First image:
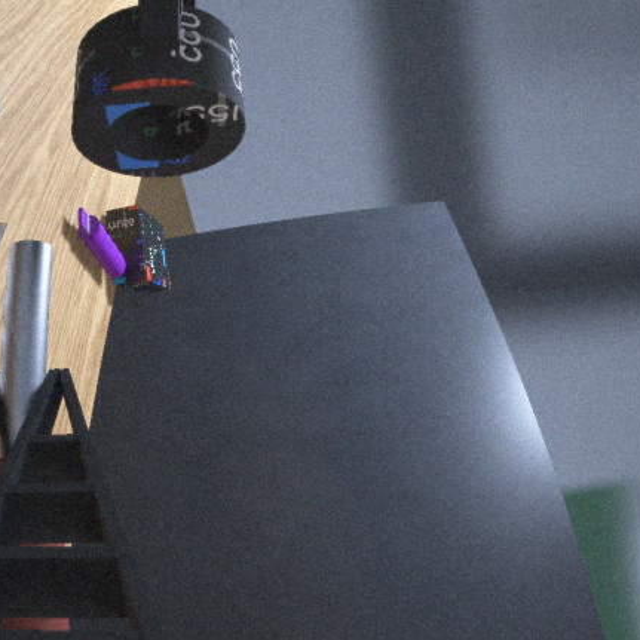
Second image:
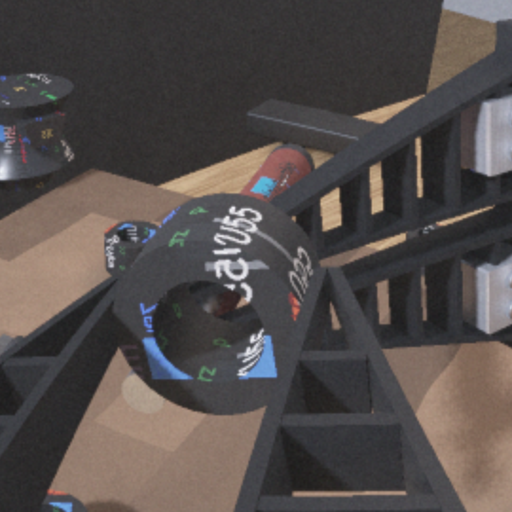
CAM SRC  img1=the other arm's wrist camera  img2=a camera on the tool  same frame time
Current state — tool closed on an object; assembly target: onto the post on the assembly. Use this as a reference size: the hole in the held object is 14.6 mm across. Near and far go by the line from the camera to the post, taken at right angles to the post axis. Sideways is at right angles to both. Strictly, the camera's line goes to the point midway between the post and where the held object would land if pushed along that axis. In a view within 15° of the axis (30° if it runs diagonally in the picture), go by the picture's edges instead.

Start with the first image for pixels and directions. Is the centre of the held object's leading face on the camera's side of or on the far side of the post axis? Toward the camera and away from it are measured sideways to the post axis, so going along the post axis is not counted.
camera's side
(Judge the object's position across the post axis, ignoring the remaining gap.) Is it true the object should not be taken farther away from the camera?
No
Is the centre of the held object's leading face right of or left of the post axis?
right
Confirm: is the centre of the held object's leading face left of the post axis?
no
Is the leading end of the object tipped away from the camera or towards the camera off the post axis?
away
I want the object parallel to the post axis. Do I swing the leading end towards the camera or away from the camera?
towards
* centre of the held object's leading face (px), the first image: (158, 134)
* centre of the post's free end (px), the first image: (31, 250)
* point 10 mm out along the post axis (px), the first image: (36, 200)
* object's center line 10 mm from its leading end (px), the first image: (157, 82)
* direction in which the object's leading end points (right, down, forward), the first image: [0.08, 0.98, -0.18]
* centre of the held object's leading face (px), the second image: (234, 276)
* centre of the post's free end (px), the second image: (143, 393)
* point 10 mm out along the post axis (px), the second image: (121, 430)
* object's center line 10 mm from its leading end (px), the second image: (216, 313)
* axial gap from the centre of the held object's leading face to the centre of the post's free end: 6 mm
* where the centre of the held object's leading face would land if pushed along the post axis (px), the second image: (245, 257)
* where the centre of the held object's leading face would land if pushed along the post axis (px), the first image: (157, 170)
